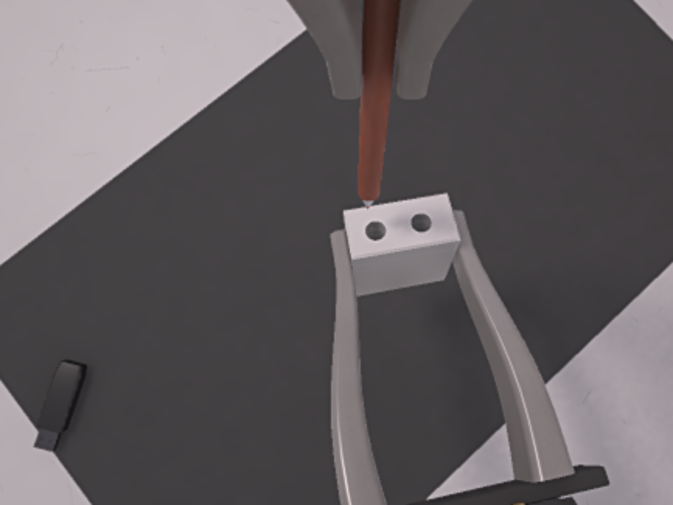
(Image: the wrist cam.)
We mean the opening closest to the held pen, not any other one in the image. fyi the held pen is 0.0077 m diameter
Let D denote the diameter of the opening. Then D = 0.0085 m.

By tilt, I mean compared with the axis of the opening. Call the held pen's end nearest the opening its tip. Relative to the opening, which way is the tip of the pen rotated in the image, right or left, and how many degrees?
Left, 2 degrees
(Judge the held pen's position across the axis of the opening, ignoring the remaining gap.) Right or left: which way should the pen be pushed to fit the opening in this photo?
It should be pushed to the right.
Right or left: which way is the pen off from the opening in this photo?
It's off to the left.
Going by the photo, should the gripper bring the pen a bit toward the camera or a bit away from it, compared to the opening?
A bit toward the camera, 3 mm.
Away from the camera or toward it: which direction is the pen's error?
Away from the camera.
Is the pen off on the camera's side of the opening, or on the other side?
the other side
